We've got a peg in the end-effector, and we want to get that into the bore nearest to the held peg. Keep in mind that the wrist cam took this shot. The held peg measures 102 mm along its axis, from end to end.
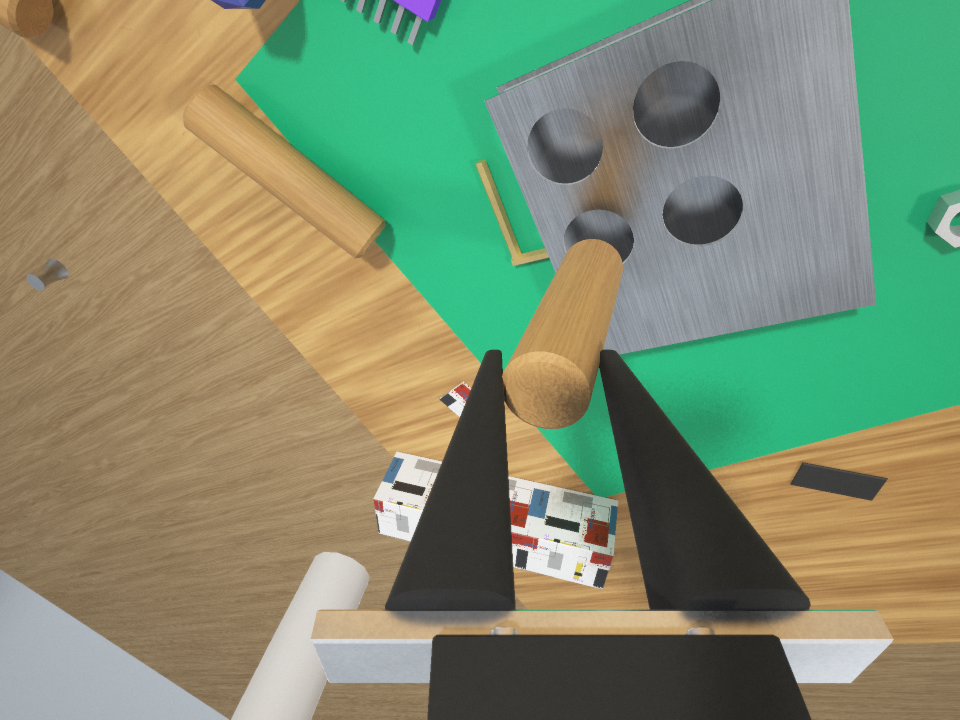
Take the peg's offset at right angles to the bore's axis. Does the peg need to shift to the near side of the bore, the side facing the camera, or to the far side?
near
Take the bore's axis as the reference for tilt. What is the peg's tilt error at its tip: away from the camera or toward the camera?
The tip is off by 8.8° away from the camera.
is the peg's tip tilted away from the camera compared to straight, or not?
yes
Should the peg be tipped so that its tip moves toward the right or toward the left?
Its tip should move toward the left.
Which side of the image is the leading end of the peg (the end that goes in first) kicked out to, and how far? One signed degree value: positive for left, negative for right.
-3.3°
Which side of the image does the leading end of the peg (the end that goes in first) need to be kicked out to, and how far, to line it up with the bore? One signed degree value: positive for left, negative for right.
3.3°
